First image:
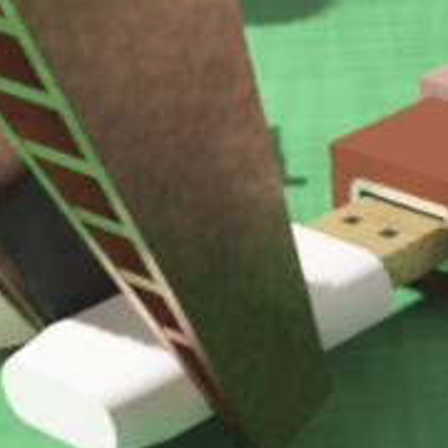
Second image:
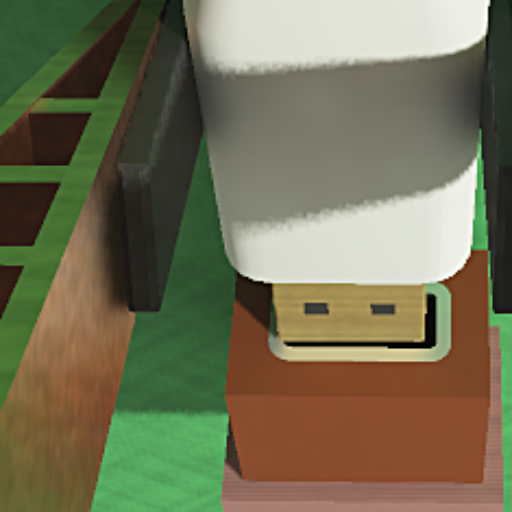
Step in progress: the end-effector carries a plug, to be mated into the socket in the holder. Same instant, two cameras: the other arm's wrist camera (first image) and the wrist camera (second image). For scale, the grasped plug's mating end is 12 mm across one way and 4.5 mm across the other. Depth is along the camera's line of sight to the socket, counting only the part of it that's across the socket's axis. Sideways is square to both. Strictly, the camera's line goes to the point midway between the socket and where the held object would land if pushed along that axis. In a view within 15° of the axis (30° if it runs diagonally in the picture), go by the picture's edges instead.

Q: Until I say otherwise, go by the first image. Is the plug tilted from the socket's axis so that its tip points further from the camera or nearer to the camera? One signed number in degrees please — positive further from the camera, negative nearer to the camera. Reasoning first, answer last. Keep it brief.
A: Tip at (406, 227)
30 mm back along its center line: (200, 334)
If it were straight, that would be at (202, 335)
The difference has a component of 1.1 px further from the camera
At about 6.01 px/mm, that's 1.1 / 6.01 = 0.2 mm
Its rear end leans asin(0.2 / 30) = 0° that way
=> 0
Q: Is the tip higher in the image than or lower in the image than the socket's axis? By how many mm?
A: 0.5 mm lower
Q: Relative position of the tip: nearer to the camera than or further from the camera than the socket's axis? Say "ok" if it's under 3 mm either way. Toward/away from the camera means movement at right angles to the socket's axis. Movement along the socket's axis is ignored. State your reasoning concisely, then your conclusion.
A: The first image: tip at (406, 227), socket at (403, 224)
The second image: tip at (352, 318), socket at (360, 319)
Let g be the gap along the axis, d the offset away from the first image's camera, and s the offset downward in the first image
s ≈ 0.5 mm
In the first image it looks -0.2 mm out along the axis: 0.75 g + 0.67 d = -0.2
In the second image it looks -0.7 mm across the axis (right is positive): 0.86 d - 0.51 s = -0.7
Solving: g = 0.2 mm, d = -0.5 mm
=> ok
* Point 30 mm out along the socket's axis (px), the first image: (198, 331)
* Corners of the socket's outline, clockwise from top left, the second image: (286, 291), (437, 293), (436, 348), (282, 347)
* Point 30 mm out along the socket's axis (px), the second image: (349, 107)
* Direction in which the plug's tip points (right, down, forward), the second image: [-0.02, 0.61, 0.79]
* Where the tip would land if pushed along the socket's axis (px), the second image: (352, 319)
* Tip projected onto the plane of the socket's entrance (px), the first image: (408, 226)
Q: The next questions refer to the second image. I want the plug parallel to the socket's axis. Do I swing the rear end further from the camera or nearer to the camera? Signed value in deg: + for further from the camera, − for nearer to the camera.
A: 0
